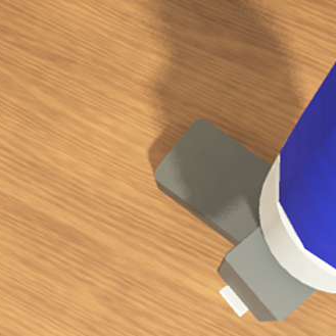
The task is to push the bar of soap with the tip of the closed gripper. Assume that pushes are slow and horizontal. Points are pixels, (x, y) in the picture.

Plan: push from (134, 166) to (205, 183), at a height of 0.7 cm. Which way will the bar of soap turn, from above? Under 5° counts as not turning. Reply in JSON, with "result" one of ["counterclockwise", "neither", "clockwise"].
{"result": "neither"}

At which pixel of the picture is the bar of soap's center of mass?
(223, 185)

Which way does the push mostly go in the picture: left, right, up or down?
right
